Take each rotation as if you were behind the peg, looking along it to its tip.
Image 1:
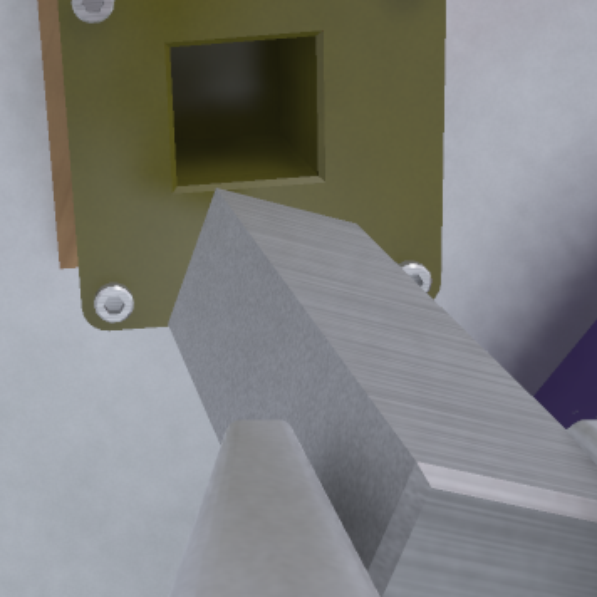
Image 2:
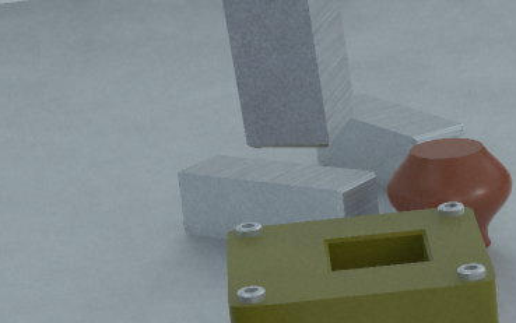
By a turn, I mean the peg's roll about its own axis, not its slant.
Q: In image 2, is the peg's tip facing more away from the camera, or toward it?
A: Away
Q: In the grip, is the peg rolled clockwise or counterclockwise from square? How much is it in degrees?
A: 17° clockwise
